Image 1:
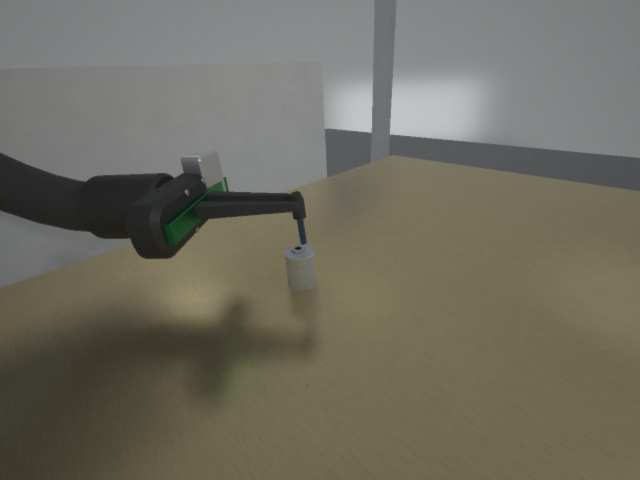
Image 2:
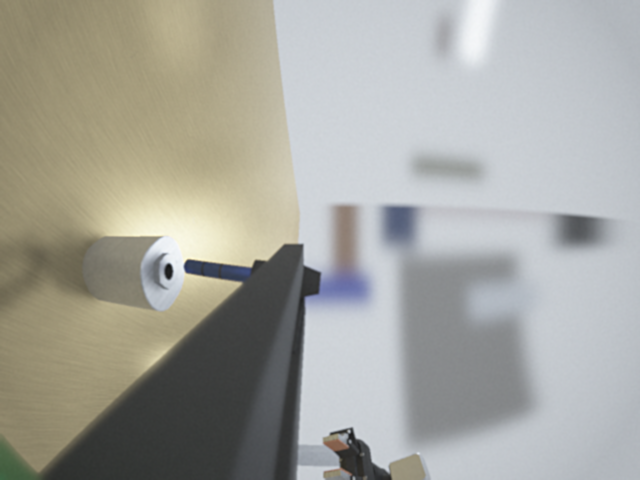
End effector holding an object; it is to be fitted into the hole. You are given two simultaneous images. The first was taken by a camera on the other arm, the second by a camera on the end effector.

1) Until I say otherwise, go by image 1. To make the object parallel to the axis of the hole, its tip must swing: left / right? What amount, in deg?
left, 3°
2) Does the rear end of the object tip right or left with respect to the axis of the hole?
left
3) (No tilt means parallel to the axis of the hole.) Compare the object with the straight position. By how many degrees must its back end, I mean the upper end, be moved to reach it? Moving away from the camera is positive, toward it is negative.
+4°
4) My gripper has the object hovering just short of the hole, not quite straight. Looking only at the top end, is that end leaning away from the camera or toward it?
Toward the camera.
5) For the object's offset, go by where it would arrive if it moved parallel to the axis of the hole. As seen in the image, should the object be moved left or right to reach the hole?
Left
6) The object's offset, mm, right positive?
6.0 mm
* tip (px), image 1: (303, 243)
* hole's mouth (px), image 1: (298, 248)
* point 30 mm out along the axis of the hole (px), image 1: (295, 220)
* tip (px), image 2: (185, 265)
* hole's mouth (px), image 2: (168, 271)
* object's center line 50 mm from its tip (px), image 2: (308, 282)
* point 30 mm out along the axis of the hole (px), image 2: (238, 274)
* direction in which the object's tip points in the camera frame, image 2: [-1.00, -0.09, 0.02]
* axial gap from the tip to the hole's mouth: 4.9 mm
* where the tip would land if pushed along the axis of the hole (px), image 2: (176, 265)
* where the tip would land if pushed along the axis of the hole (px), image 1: (304, 248)
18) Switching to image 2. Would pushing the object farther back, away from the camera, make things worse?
Yes
